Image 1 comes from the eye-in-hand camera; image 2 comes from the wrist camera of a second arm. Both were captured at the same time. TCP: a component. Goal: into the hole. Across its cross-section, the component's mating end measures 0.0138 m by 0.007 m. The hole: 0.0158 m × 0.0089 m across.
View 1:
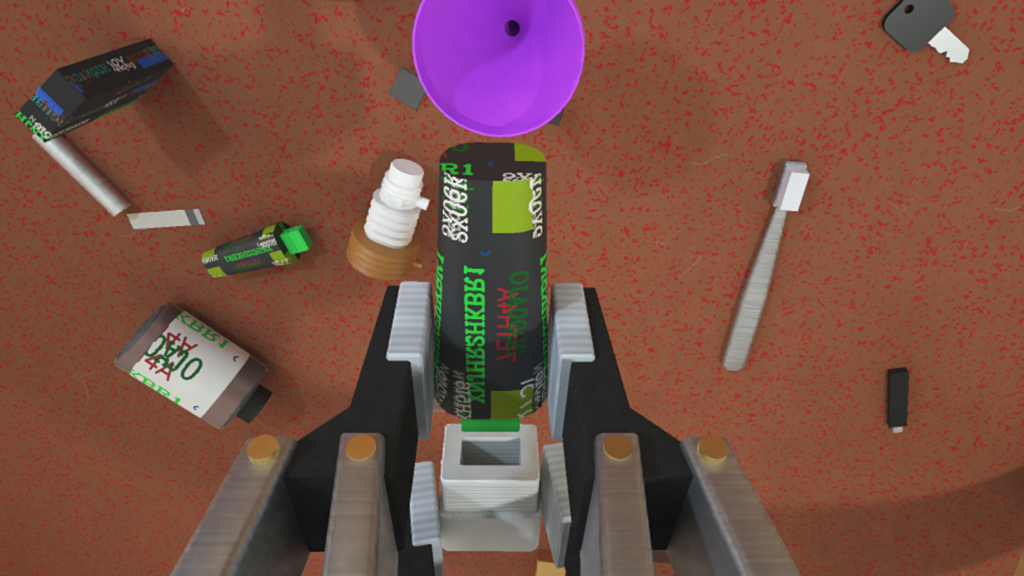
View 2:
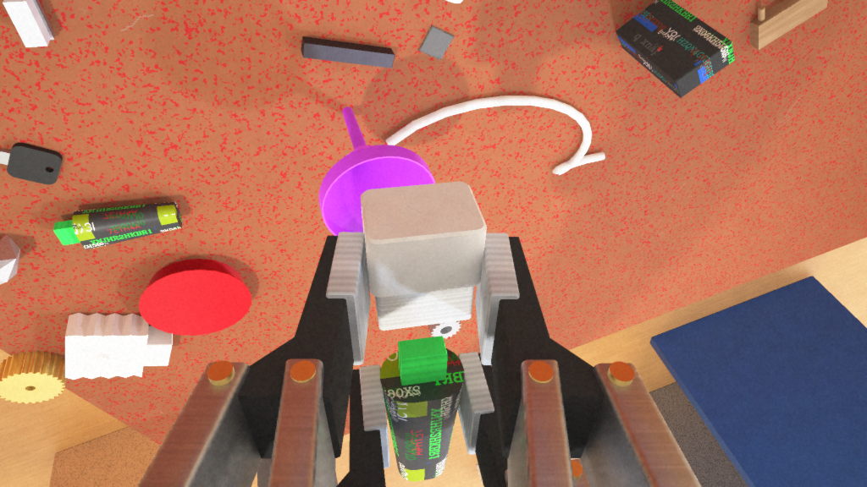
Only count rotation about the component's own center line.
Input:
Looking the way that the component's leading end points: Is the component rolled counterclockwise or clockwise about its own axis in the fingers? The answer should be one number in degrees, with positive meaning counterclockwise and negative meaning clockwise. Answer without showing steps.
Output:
0.0
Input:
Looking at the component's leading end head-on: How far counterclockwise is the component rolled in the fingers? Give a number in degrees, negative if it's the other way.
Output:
0.0
